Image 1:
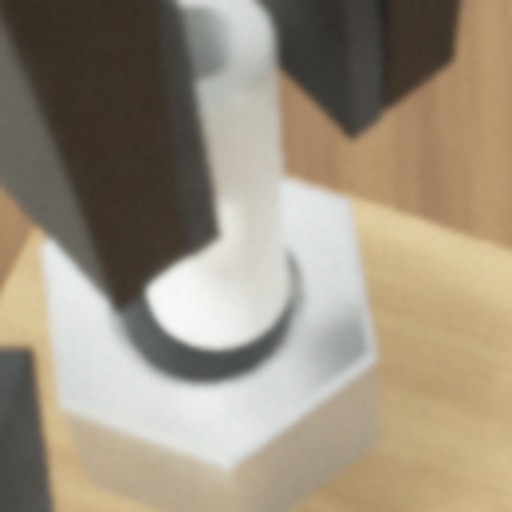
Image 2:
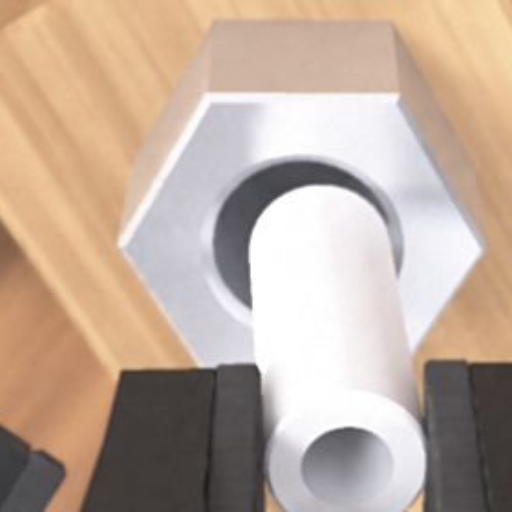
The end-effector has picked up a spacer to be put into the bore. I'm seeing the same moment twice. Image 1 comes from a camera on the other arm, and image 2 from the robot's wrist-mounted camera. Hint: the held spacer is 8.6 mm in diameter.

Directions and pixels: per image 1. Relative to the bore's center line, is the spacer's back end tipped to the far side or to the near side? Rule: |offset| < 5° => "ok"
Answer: ok

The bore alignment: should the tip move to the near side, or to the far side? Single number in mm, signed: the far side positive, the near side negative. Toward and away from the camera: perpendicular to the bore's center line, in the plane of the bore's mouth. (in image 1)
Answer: -0.6

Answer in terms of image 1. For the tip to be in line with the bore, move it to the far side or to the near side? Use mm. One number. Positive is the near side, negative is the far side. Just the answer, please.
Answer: 0.6

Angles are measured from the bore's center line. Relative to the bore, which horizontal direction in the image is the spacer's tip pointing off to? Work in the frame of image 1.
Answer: Left

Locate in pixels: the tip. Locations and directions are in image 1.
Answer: (219, 285)

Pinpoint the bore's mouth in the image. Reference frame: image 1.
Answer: (206, 298)

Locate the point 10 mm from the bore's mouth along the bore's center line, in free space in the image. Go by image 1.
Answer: (190, 223)

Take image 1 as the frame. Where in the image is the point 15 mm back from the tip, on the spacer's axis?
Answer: (205, 159)

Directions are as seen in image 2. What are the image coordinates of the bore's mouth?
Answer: (302, 249)

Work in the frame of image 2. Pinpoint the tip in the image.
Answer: (320, 250)

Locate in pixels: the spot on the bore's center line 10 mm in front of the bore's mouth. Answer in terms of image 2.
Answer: (302, 321)

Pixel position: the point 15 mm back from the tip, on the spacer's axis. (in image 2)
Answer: (334, 362)

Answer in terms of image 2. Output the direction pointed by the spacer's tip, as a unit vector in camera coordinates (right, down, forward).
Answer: [-0.06, -0.52, 0.85]

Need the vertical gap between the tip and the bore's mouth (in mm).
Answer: 0.3

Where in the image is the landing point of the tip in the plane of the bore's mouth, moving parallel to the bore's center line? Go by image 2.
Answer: (320, 248)

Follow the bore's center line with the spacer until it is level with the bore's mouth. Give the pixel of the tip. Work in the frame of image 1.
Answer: (219, 287)
